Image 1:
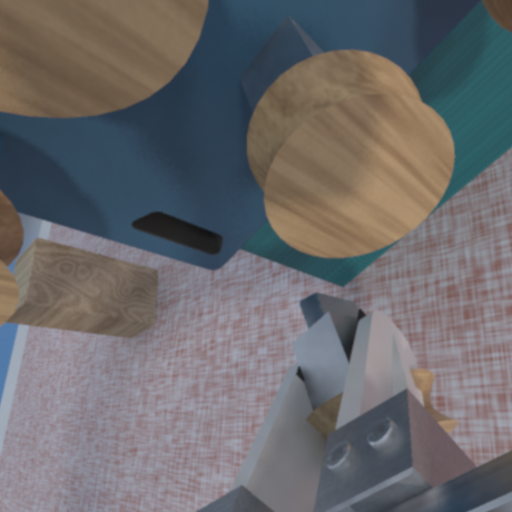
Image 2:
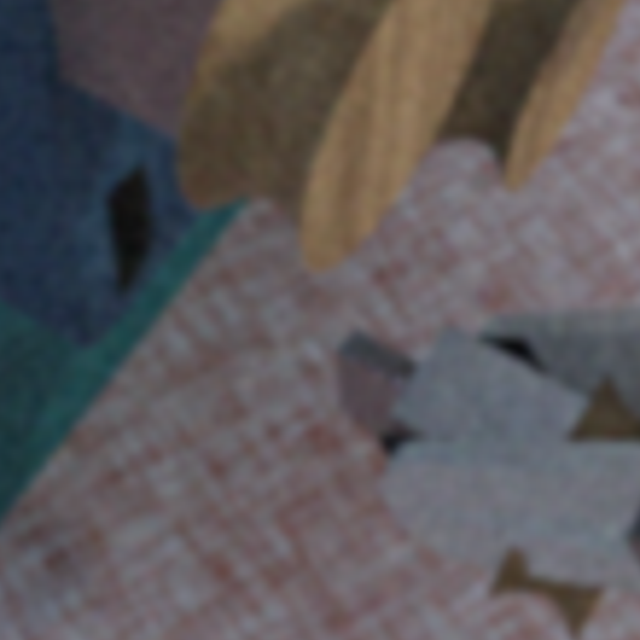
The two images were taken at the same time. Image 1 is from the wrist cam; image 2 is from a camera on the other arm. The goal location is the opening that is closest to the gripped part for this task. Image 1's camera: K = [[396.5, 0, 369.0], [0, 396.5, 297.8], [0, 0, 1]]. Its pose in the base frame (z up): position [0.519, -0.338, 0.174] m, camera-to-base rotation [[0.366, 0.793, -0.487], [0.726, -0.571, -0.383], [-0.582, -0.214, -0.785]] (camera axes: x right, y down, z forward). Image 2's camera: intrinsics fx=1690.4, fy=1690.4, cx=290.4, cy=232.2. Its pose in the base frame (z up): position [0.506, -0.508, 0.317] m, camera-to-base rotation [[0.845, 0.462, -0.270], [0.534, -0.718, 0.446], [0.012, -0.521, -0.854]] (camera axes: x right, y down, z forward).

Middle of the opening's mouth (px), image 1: (184, 233)
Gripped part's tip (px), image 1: (331, 302)
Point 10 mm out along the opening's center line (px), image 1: (189, 257)
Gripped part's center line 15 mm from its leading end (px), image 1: (346, 340)
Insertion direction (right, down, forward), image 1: [-0.37, -0.79, 0.49]
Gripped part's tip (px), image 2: (346, 366)
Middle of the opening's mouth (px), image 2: (132, 227)
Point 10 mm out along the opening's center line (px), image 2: (191, 261)
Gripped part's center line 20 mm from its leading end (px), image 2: (456, 429)
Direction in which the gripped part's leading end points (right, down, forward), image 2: [-0.85, -0.46, 0.27]
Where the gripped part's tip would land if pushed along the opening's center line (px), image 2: (203, 285)
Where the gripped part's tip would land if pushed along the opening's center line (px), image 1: (307, 243)

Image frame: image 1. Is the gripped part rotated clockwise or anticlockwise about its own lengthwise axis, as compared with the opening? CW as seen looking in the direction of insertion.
Anticlockwise

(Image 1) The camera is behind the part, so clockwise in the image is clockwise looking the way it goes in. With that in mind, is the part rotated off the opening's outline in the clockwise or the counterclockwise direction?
It's rotated off in the counterclockwise direction.

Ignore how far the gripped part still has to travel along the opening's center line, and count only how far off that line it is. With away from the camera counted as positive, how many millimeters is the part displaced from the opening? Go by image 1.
19.2 mm

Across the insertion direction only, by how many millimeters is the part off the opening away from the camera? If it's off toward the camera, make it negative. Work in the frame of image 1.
+19.2 mm

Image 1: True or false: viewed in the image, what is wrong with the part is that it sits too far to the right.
True

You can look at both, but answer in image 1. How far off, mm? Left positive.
-37.5 mm
